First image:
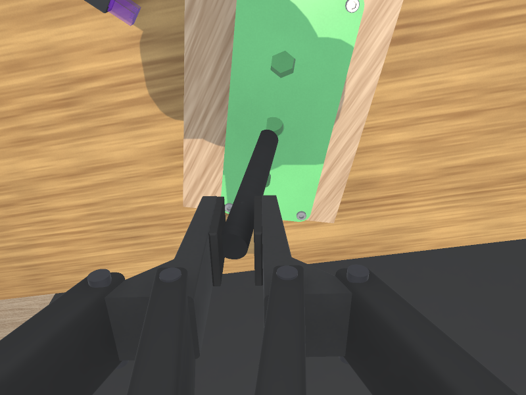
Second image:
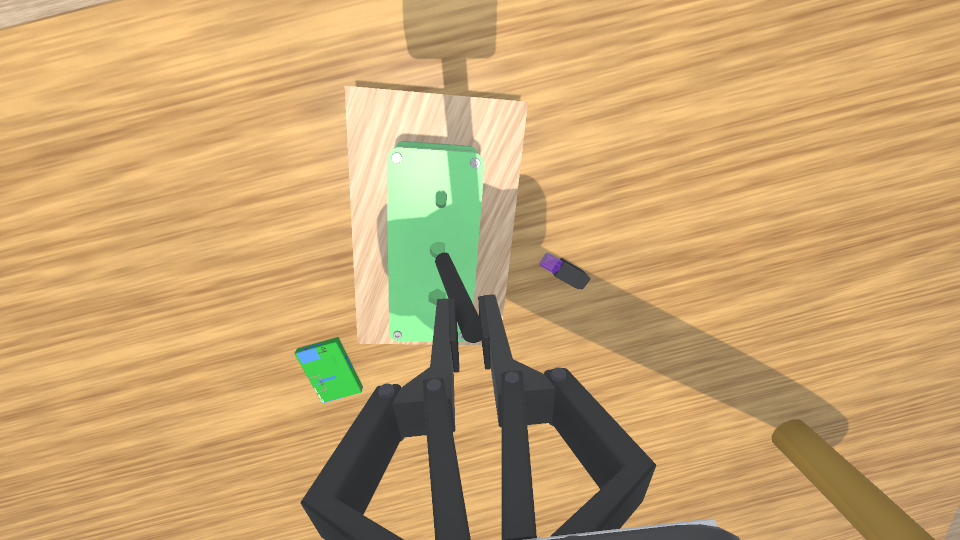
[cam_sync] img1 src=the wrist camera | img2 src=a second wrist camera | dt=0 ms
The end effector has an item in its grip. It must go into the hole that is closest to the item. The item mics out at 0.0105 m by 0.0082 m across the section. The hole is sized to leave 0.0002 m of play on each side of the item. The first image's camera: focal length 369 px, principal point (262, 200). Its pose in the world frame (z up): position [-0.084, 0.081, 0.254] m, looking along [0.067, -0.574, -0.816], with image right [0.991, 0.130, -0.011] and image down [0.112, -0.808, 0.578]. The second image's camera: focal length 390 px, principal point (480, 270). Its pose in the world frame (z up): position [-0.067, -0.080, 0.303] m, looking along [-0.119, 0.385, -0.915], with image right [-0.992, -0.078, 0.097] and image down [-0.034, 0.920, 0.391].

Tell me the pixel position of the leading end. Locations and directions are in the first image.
(267, 139)
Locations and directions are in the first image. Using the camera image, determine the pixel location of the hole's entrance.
(272, 127)
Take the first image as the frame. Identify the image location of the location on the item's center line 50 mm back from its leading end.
(247, 197)
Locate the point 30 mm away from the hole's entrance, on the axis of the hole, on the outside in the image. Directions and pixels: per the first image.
(273, 155)
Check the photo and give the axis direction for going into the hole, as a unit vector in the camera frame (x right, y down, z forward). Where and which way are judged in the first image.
[0.01, -0.58, 0.82]
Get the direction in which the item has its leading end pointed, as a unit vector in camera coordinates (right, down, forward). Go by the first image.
[0.16, -0.56, 0.81]
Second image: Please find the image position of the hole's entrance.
(439, 250)
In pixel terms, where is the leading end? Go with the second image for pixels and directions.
(444, 260)
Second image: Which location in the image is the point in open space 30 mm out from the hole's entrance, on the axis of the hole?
(439, 269)
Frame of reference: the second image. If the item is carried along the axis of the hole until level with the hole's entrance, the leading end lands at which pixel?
(443, 251)
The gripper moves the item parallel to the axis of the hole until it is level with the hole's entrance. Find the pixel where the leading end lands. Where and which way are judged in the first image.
(267, 126)
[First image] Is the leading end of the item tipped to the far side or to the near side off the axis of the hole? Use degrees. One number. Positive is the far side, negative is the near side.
1
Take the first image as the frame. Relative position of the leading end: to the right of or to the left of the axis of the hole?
left
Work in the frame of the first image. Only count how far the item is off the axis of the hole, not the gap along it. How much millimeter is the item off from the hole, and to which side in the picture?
3 mm to the left
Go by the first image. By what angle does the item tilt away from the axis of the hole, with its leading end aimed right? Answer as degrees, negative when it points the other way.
8
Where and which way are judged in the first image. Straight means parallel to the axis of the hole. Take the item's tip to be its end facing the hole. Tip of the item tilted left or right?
Right
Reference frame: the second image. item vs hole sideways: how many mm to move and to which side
3 mm, left
